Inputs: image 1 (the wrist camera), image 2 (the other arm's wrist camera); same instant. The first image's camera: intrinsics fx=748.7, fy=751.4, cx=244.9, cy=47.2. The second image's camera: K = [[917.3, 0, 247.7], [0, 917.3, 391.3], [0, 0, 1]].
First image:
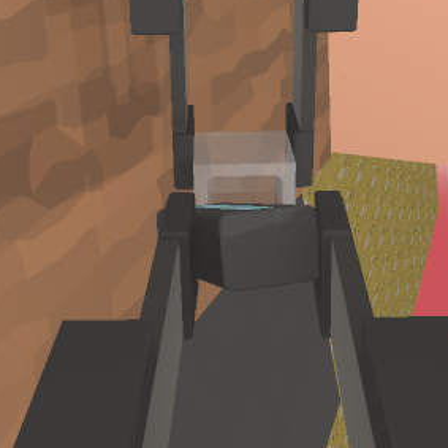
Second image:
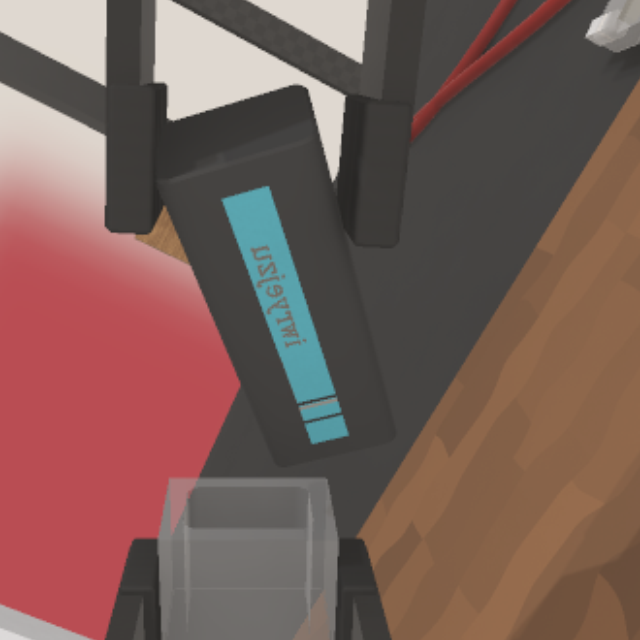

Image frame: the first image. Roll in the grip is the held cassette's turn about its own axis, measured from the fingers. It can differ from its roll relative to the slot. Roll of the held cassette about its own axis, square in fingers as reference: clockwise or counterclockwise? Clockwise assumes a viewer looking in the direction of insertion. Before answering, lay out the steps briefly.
Across its tip, its midline runs from (193, 207) to (197, 260)
Square in the fingers, that would run from (195, 207) to (195, 261)
So it's rolled about 4° counterclockwise
=> Counterclockwise

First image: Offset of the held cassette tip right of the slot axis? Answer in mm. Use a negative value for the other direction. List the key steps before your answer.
Tip at (195, 233), slot at (244, 201)
Gap along the axis ≈ 16.2 mm
Pushed straight in, it lands at (196, 208)
Its miss has a component of 48.9 px left
Scale that way ≈ 3.15 px/mm
Offset = 48.9 / 3.15 = 15.5 mm
=> -15.5

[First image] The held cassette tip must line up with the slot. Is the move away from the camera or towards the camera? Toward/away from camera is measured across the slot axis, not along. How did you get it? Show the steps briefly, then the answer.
The first image: tip at (195, 233), slot at (244, 201)
The second image: tip at (330, 423), slot at (248, 506)
Let g be the gap along the axis, d the offset away from the first image's camera, and s the offset to the right in the first image
s ≈ -15.5 mm
In the first image it looks 7.7 mm out along the axis: 0.45 g + 0.89 d + 0.06 s = 7.7
In the second image it looks 15.4 mm out along the axis: 0.89 g + 0.46 d - 0.01 s = 15.4
Solving: g = 16.4 mm, d = 1.4 mm
=> Towards

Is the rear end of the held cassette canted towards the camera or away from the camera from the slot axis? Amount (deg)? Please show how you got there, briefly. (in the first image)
Tip at (195, 233)
50 mm back along its center line: (251, 243)
If it were straight, that would be at (193, 340)
The difference has a component of 77.0 px towards the camera
At about 3.79 px/mm, that's 77.0 / 3.79 = 20.3 mm
Its rear end leans asin(20.3 / 50) = 24° that way, so its tip points away from the camera
=> 24 deg towards
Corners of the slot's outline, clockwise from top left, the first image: (206, 176), (282, 175), (282, 224), (207, 226)
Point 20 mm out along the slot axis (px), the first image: (248, 232)
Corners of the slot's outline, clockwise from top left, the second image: (188, 486), (308, 486), (314, 528), (182, 528)
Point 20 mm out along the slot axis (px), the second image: (248, 409)
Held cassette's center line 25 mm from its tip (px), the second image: (298, 328)
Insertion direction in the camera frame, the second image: [0.00, 0.94, 0.35]
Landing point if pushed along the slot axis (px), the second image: (328, 501)

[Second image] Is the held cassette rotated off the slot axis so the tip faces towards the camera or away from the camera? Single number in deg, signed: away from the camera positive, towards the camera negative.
26

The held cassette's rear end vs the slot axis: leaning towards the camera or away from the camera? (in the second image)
Towards
